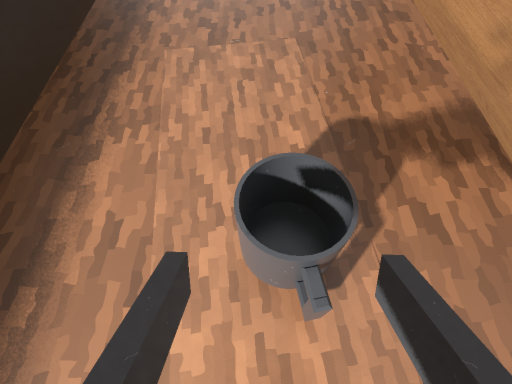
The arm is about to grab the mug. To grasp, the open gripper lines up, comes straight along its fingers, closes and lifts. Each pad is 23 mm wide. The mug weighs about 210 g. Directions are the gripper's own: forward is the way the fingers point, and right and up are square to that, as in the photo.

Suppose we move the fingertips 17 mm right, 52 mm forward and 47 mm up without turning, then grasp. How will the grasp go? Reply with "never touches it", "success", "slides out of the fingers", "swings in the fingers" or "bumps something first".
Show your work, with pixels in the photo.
Open fingertips: (233, 153) and (383, 154)
Their height above the table: 116 mm
Way in: clear.
Between the pads: nothing. They close 41 mm to the side of it.
Answer: never touches it
